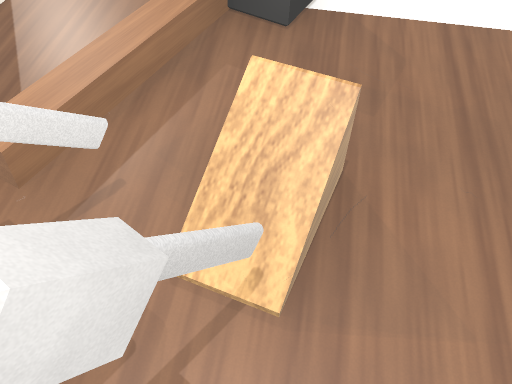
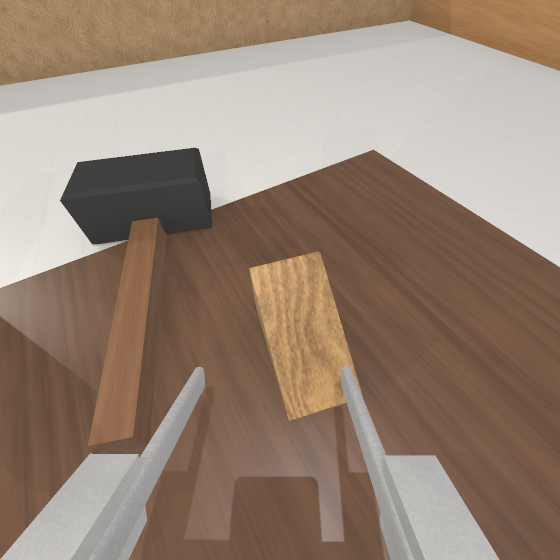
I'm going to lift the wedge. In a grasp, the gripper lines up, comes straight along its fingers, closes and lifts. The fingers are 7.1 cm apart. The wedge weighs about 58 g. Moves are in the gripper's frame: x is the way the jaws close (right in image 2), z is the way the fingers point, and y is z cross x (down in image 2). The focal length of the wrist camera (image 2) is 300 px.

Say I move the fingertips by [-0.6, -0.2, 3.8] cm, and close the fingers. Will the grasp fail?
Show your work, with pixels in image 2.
Open fingertips: [211, 343] and [320, 342]
Their height above the table: 1.1 cm
Way in: a finger hits the wedge at [326, 359].
Answer: Yes
